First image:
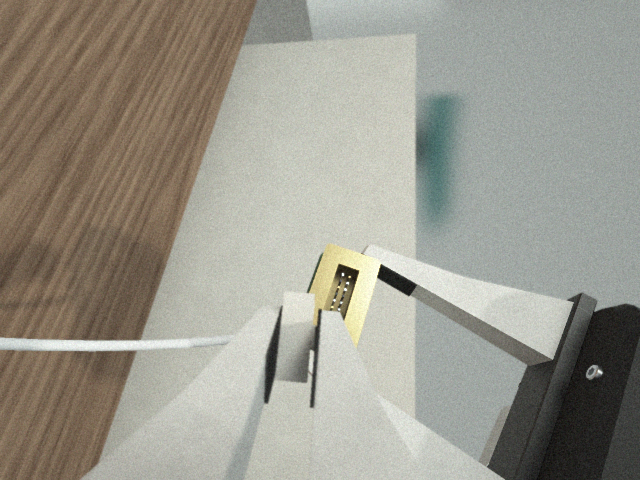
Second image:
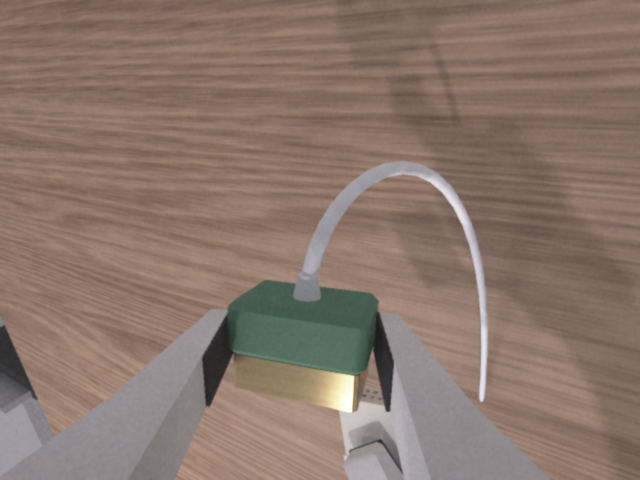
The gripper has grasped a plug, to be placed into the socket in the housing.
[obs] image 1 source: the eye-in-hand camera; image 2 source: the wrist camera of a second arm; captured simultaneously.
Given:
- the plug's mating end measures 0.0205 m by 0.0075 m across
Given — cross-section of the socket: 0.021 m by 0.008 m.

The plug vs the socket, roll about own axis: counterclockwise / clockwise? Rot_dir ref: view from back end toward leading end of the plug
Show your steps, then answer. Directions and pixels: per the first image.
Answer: Across its leading end, its midline runs from (296,369) to (302,301)
Matched to the socket, that would run from (288,367) to (310,303)
So it's rolled about 14° counterclockwise
So: Counterclockwise
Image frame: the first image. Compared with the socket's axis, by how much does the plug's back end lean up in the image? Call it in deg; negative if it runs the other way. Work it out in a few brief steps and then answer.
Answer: Leading end at (299,335)
20 mm back along its center line: (295,335)
If it were straight, that would be at (302,321)
The difference has a component of 14.1 px down in the image
At about 3.89 px/mm, that's 14.1 / 3.89 = 3.6 mm
Its back end leans asin(3.6 / 20) = 10° that way, so its leading end points up in the image
So: -10
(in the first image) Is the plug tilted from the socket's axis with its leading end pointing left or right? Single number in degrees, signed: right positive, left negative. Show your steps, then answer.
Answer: Leading end at (299,335)
20 mm back along its center line: (295,335)
If it were straight, that would be at (302,321)
The difference has a component of 5.9 px left
At about 3.86 px/mm, that's 5.9 / 3.86 = 1.5 mm
Its back end leans asin(1.5 / 20) = 4° that way, so its leading end points right
So: 4
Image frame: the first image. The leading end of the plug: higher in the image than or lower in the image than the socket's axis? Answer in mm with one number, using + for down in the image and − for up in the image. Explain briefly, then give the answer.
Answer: Leading end at (299,335), socket at (340,293)
Gap along the axis ≈ 6.1 mm
Pushed straight in, it lands at (299,338)
Its miss has a component of 45.3 px down in the image
Scale that way ≈ 2.97 px/mm
Offset = 45.3 / 2.97 = 15.3 mm
So: 15.3
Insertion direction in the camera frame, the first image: [-0.08, 0.41, 0.91]
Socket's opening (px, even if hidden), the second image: (303,378)
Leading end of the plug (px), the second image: (373,394)
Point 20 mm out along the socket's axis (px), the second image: (301,441)
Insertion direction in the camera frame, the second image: [0.04, -0.98, -0.18]
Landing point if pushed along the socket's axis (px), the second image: (375,375)
